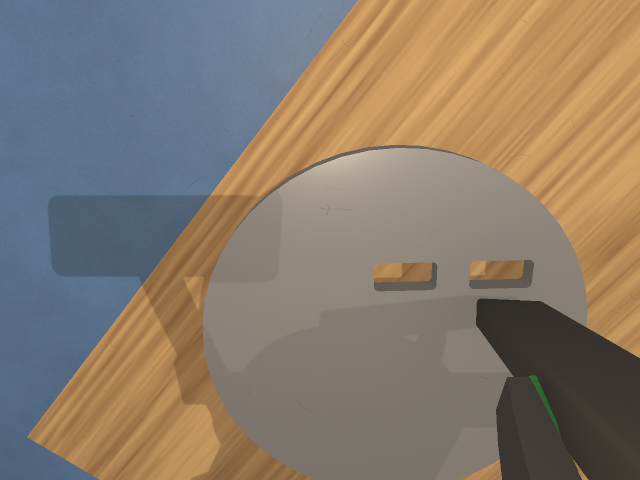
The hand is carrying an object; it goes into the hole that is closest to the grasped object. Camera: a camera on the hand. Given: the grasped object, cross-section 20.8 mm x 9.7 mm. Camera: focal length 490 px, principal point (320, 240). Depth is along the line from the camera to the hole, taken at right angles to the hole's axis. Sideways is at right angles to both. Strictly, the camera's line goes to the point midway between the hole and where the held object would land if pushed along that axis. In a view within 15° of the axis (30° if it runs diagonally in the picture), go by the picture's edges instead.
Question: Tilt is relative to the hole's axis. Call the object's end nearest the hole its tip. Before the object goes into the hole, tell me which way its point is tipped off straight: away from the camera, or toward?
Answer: Away
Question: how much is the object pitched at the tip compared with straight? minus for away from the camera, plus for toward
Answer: -18°
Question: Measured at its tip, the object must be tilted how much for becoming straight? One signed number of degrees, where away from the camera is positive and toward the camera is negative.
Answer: -18°
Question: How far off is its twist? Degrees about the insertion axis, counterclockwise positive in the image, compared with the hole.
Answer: -2
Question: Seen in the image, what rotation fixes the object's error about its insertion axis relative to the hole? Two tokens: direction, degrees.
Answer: anticlockwise 2
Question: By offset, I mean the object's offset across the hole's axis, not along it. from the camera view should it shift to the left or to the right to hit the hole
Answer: to the right
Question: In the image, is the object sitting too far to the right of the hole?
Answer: No
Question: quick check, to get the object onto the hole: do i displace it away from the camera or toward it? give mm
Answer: toward the camera, 7 mm
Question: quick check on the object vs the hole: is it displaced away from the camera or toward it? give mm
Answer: away from the camera, 7 mm
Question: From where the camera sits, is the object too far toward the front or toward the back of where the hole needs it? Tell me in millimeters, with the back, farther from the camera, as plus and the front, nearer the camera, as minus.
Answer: +7 mm
